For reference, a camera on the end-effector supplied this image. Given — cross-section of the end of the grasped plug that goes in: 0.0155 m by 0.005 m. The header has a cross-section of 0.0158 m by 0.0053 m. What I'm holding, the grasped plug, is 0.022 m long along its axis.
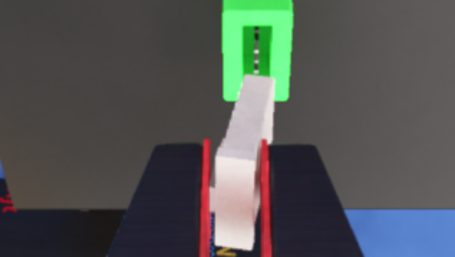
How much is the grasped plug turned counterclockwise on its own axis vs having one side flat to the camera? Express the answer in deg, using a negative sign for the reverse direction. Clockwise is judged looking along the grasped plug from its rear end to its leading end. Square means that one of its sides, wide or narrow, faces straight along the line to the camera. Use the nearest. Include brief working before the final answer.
Across its leading end, its midline runs from [243, 112] to [273, 115]
Square to the camera, that would run from [243, 109] to [272, 117]
So it's rolled about 10° counterclockwise
So: 10
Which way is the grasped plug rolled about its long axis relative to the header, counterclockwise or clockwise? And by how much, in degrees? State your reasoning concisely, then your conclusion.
Across its leading end, its midline runs from [243, 112] to [273, 115]
Matched to the header, that would run from [243, 112] to [273, 115]
So it's rolled about 0°
So: 0 deg
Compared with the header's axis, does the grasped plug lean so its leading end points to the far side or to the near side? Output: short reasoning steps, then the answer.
Leading end at [258, 113]
20 mm back along its center line: [237, 193]
If it were straight, that would be at [260, 214]
The difference has a component of 16.9 px to the near side
At about 4.04 px/mm, that's 16.9 / 4.04 = 4.2 mm
Its rear end leans asin(4.2 / 20) = 12° that way, so its leading end points to the far side
So: Far side
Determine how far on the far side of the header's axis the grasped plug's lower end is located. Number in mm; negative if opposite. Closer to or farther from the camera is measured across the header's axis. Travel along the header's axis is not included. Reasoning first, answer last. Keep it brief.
Leading end at [258, 113], header at [256, 57]
Gap along the axis ≈ 13.1 mm
Pushed straight in, it lands at [256, 58]
Its miss has a component of 0.5 px to the far side
Scale that way ≈ 4.03 px/mm
Offset = 0.5 / 4.03 = 0.1 mm
So: 0.1
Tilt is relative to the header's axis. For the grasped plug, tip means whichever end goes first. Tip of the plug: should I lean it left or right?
Left.
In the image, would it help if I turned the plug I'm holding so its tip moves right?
No
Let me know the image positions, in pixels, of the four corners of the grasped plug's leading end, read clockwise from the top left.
[244, 73], [275, 76], [271, 152], [242, 148]
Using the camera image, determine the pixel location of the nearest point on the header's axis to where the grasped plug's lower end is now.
[258, 113]
